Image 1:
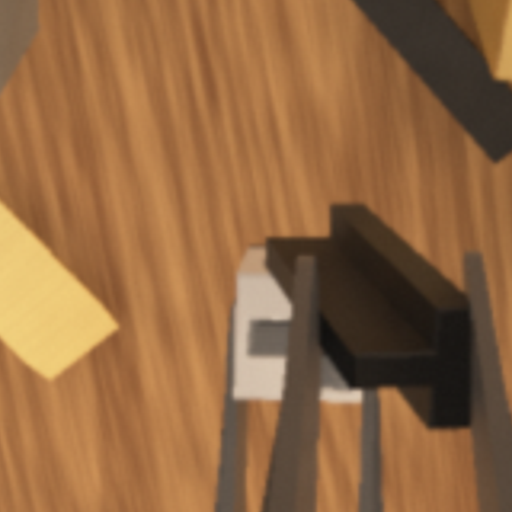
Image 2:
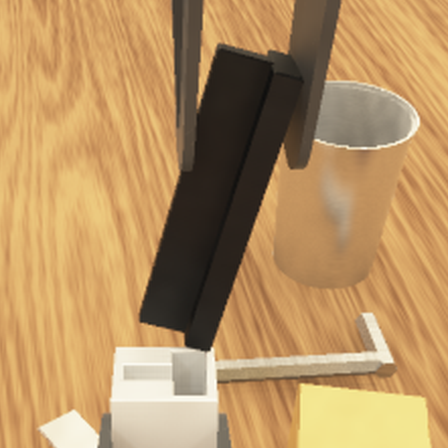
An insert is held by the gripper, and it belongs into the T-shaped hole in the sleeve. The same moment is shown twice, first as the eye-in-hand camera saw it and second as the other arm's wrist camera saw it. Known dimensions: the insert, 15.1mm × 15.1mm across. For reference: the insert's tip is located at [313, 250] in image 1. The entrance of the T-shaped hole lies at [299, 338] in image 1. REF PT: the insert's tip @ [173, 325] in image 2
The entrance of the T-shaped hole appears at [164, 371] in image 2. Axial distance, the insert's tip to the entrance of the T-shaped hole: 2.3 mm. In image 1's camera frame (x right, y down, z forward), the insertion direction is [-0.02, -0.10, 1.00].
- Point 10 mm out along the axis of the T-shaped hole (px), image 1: [295, 355]
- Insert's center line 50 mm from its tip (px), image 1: [398, 351]
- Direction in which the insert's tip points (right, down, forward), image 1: [-0.27, -0.15, 0.95]
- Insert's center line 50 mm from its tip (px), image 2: [246, 96]
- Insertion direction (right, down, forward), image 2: [0.00, 0.87, 0.49]
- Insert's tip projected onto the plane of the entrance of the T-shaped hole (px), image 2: [173, 335]
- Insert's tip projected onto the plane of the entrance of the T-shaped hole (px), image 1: [313, 248]

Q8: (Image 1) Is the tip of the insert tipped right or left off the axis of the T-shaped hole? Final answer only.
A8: Left

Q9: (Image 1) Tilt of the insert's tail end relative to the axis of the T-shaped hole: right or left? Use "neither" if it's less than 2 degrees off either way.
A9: Right

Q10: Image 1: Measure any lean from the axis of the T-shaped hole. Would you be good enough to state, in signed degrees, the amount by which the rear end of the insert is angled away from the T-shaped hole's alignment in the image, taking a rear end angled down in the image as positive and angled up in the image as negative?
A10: +3°

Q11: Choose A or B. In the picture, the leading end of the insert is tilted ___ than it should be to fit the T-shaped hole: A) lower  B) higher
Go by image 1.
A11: B

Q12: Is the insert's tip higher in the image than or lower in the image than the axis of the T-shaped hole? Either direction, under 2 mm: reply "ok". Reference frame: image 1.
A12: Higher

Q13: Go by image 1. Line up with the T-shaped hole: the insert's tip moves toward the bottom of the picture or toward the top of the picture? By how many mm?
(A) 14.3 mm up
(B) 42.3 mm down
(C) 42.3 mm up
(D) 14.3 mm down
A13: D

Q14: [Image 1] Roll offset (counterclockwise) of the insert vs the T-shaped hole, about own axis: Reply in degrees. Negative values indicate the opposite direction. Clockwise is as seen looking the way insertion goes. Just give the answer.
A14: -1

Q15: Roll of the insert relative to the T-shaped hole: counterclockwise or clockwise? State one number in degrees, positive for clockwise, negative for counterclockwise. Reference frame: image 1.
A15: 1

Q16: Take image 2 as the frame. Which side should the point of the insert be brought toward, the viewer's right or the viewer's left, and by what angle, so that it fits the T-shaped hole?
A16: The viewer's right, 15°

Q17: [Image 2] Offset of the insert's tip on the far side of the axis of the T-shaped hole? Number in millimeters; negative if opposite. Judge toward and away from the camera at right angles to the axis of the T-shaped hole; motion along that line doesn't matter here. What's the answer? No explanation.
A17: 14.4
